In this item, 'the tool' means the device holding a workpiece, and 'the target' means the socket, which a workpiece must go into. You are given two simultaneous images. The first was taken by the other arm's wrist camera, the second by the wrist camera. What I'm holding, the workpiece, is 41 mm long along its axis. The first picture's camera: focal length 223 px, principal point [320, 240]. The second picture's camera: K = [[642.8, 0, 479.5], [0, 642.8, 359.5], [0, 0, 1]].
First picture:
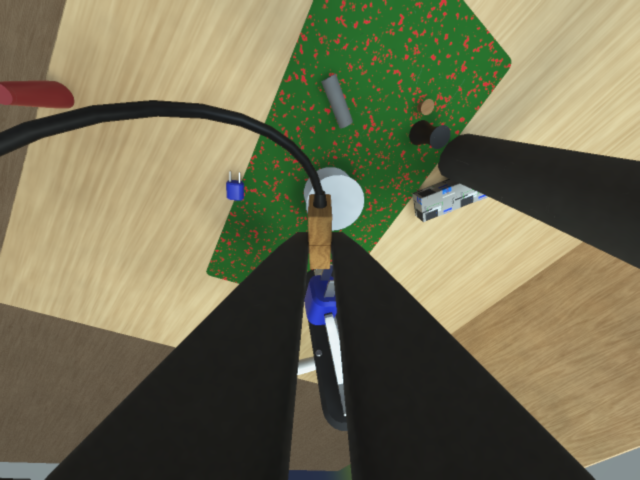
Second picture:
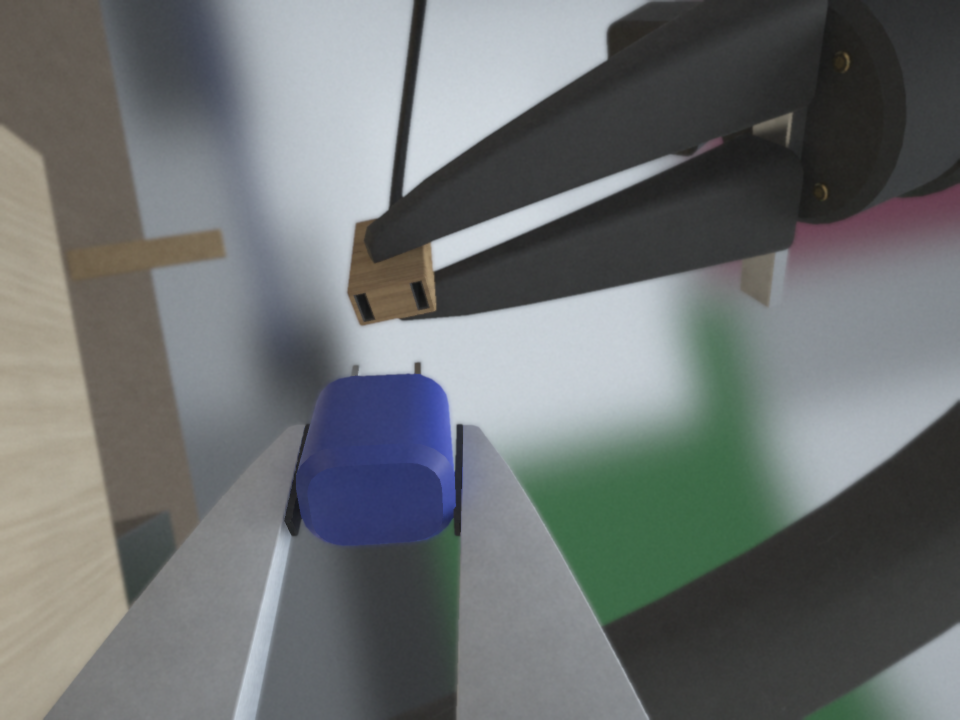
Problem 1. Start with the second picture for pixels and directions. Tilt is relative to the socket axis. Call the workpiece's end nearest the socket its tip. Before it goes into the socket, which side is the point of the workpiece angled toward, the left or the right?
It's angled toward the right.
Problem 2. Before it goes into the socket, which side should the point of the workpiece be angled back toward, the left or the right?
It should be angled back toward the left.
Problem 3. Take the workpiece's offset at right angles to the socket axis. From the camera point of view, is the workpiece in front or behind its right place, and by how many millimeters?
Behind, 7.5 mm
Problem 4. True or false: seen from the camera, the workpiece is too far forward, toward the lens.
False
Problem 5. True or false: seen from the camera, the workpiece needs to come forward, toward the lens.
True
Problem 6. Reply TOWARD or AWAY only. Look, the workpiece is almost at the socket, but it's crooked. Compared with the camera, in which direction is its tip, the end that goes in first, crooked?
AWAY
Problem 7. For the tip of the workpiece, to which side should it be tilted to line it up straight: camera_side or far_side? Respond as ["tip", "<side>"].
["tip", "camera_side"]
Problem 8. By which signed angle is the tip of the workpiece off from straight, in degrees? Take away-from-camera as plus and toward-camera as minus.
+11°
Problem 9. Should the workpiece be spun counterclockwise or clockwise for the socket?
Counterclockwise
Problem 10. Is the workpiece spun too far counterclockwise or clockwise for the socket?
Clockwise
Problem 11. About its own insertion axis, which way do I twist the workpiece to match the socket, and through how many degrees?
Counterclockwise, through 11 degrees.
